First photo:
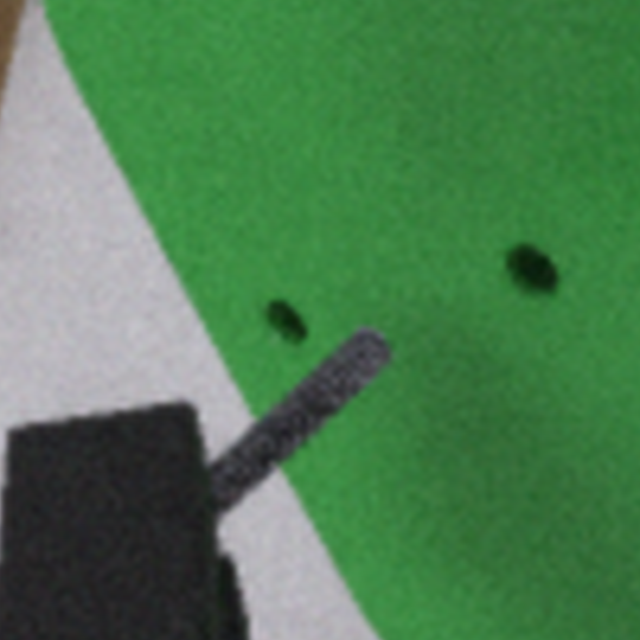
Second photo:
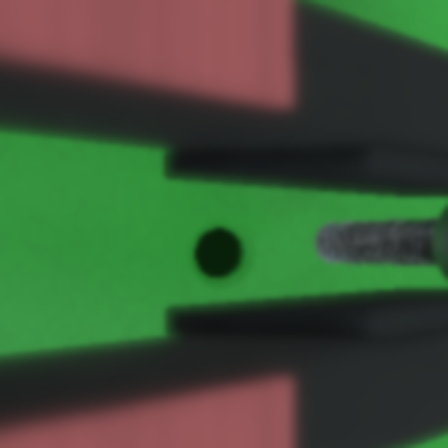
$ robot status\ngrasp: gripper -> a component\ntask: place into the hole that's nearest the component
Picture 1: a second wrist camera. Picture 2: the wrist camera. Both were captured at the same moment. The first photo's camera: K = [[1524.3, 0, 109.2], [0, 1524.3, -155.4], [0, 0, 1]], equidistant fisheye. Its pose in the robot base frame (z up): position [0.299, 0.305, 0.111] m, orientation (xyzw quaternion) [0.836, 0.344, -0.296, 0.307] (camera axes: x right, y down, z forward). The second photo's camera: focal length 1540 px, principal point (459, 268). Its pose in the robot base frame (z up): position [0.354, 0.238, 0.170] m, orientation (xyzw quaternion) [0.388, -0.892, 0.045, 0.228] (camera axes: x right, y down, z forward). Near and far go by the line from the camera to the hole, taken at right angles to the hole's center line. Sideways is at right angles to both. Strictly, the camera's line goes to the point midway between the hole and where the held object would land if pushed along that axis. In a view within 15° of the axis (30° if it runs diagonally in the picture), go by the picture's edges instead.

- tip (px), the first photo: (375, 344)
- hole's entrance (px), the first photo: (526, 276)
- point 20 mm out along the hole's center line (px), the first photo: (382, 410)
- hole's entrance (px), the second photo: (221, 254)
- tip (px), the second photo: (332, 242)
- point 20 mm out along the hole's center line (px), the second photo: (290, 274)
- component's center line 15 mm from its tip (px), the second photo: (398, 242)
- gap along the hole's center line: 11 mm
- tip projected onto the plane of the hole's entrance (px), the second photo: (291, 233)
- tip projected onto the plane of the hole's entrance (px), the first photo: (455, 274)

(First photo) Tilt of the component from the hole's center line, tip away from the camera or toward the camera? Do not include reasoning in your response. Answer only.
toward

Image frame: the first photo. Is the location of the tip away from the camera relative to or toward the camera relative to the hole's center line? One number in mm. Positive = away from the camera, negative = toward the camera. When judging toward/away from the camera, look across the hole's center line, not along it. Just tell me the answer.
+6

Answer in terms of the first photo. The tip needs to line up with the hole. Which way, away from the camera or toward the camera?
toward

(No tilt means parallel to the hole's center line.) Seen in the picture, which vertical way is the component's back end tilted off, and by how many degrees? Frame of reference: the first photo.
Down, 3°

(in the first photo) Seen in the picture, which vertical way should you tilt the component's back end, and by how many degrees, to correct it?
Up, 3°

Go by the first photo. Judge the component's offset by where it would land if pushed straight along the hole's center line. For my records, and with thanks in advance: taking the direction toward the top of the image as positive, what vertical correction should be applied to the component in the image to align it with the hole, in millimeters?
-4 mm

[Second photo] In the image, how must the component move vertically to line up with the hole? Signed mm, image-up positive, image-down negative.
-4 mm

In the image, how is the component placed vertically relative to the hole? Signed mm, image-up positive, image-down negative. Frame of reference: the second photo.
+4 mm
